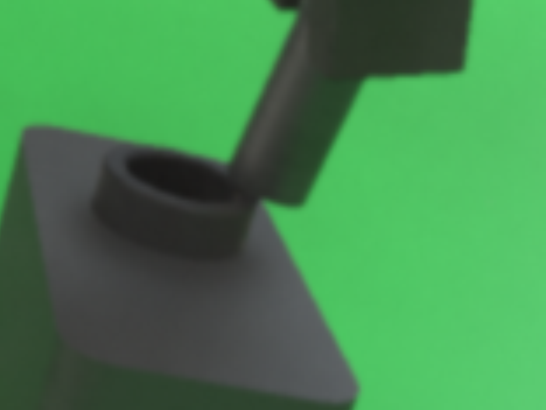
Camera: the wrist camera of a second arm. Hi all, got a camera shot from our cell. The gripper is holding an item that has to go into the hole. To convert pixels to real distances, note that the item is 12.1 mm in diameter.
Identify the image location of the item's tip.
[266, 184]

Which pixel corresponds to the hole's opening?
[181, 176]

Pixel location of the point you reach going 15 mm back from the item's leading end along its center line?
[310, 90]

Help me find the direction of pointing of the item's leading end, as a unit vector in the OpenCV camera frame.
[-0.35, 0.87, 0.35]

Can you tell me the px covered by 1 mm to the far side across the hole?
2.5

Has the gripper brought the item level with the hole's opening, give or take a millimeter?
yes

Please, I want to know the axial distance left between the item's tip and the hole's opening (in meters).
0.0010 m

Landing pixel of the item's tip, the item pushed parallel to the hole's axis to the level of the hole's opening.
[264, 190]

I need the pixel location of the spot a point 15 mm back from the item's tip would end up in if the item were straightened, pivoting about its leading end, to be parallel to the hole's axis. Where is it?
[297, 84]

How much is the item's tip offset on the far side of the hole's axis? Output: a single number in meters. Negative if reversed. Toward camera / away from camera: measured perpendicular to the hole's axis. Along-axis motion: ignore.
0.0045

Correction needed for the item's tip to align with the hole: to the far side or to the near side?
near side

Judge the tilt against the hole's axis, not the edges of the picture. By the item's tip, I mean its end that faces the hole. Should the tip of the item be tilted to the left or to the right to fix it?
The tip should be tilted to the right.

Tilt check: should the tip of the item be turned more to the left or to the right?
right
